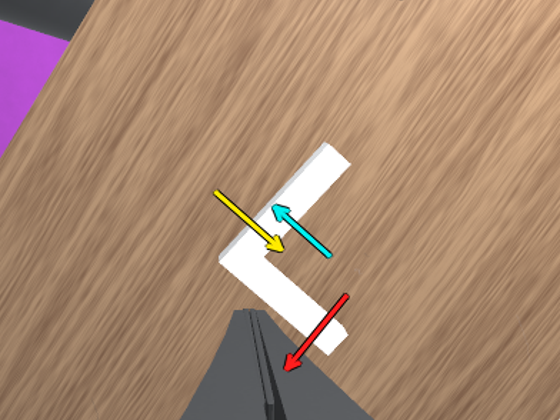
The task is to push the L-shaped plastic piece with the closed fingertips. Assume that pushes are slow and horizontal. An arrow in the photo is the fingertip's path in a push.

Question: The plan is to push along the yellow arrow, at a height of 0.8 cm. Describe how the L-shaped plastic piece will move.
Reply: It slides along with almost no turn.
